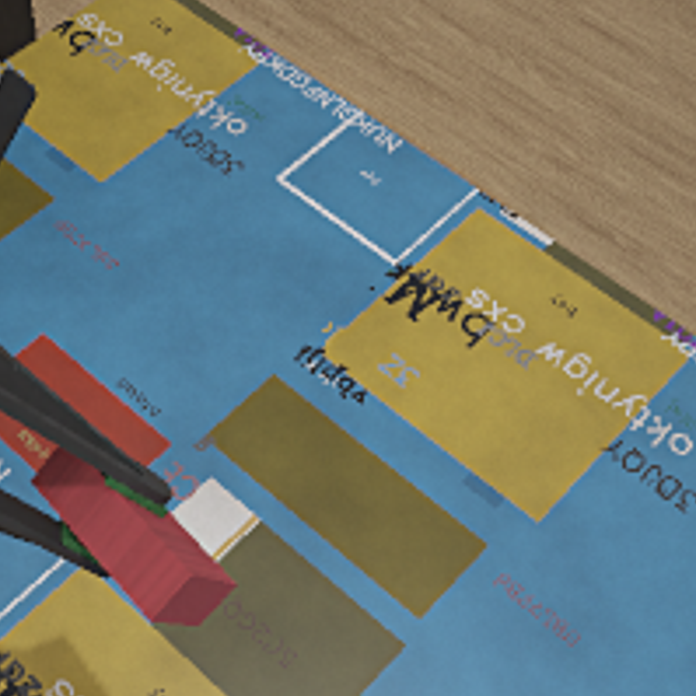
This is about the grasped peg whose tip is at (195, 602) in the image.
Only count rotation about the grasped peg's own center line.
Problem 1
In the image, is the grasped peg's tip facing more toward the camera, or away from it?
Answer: toward
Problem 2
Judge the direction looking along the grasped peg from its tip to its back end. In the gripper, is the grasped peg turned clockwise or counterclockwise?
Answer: clockwise
